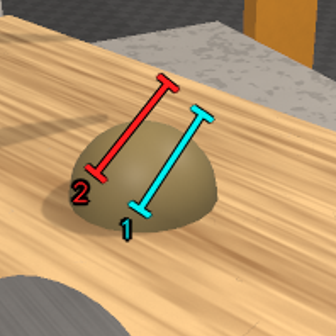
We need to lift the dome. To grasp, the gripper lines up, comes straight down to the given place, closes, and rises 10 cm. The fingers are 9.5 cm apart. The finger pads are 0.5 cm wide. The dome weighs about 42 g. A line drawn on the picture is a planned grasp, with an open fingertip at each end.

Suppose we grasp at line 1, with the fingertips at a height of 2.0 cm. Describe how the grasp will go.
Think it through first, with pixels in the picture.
Open fingertips: (139, 209) and (202, 113)
Way in: clear.
The fingers overlap it by 1.0 cm from their tips.
They meet a corner or a slope.
That's too steep for friction to hold.
Answer: It slips out of the fingers as they lift.
